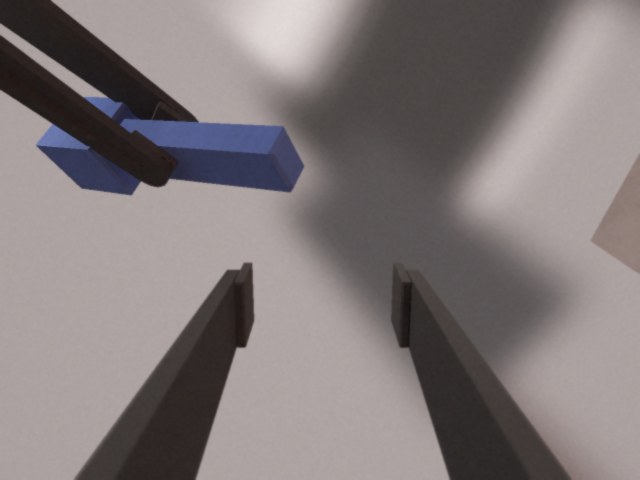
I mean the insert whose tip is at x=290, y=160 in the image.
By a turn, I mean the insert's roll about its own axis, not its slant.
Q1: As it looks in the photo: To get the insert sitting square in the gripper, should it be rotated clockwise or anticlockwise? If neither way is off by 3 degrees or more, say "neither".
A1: clockwise

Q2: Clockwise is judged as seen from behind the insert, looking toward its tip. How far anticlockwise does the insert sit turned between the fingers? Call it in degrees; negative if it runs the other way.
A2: -7.1
